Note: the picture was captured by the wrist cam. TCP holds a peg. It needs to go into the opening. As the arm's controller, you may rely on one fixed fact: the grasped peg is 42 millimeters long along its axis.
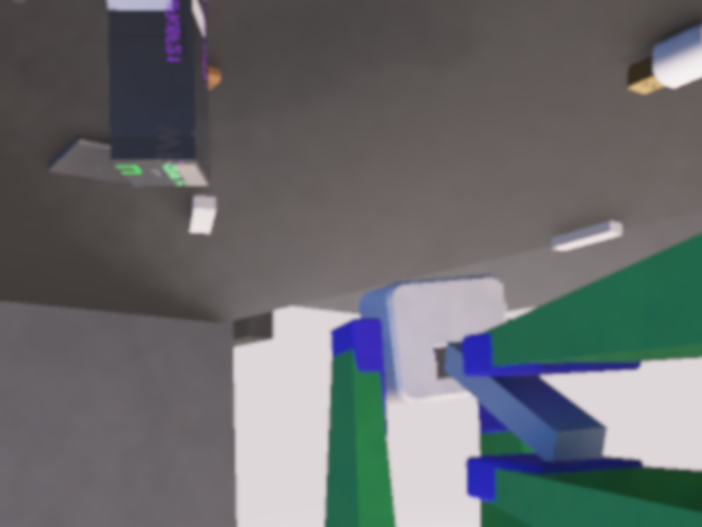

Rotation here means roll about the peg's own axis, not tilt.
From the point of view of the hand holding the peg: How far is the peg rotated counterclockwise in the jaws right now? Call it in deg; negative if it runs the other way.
3.4
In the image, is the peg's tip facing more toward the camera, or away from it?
Away
